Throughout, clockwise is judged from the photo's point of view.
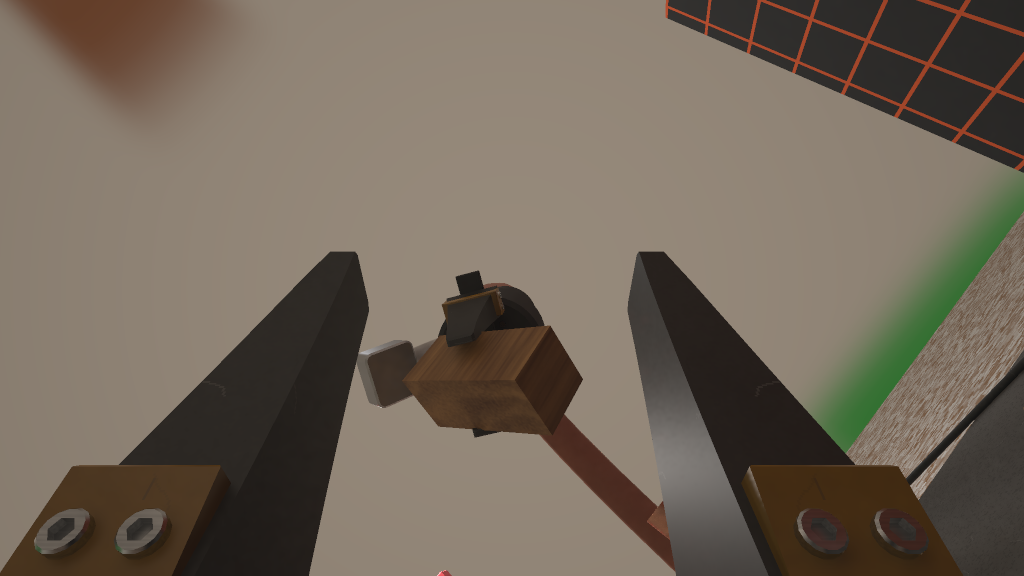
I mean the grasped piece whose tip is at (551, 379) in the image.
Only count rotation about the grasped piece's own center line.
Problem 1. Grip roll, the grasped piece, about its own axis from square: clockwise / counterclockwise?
counterclockwise
